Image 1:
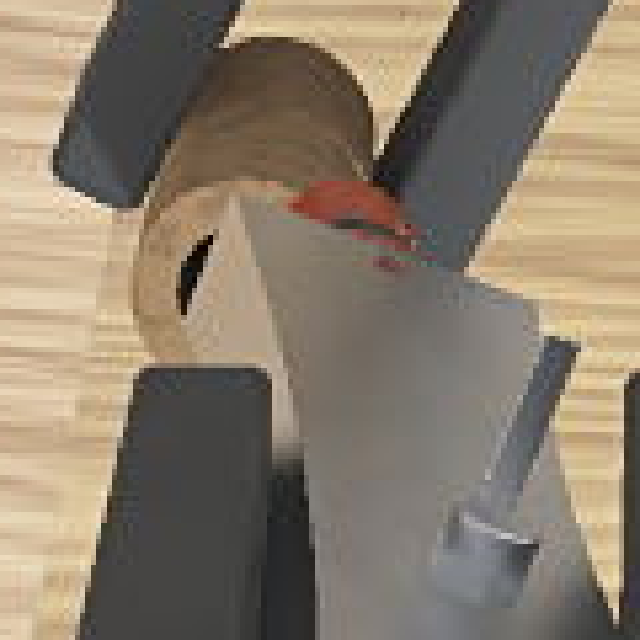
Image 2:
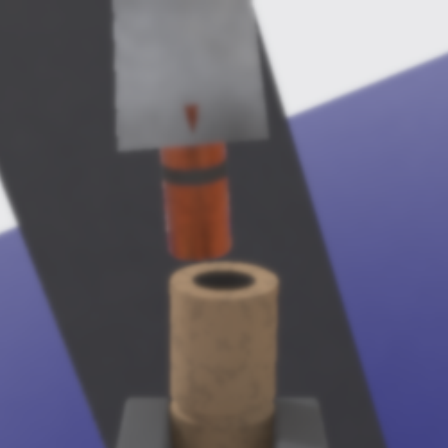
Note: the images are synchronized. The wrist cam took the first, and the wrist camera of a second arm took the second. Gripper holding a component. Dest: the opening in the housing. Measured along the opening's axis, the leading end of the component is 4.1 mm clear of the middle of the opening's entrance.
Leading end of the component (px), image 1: (343, 243)
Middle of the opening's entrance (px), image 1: (247, 293)
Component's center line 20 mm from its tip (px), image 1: (381, 404)
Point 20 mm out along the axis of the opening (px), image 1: (220, 465)
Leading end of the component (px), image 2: (200, 249)
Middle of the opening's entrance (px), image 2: (224, 280)
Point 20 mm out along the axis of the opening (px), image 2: (226, 30)
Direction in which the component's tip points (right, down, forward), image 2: [0.06, 0.88, 0.48]
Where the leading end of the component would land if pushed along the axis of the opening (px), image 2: (199, 298)
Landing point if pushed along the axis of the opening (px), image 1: (346, 212)
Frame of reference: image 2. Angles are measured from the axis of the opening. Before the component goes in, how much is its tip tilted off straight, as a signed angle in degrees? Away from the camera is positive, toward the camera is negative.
+3.1°
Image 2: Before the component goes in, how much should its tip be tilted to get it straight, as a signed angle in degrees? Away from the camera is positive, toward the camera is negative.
-3.1°
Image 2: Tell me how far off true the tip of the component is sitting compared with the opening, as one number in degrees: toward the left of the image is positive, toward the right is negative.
-4.0°
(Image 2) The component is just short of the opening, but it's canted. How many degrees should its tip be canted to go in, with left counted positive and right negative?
+4.0°
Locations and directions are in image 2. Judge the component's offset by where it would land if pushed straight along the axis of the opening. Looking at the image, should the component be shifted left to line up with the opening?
No
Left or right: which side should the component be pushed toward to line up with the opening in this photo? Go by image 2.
right
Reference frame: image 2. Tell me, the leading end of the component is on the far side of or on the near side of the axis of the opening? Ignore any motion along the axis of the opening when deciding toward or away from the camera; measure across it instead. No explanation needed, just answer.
Near side
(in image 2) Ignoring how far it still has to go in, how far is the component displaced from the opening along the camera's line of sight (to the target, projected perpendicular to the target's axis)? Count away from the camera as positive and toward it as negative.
-4.4 mm
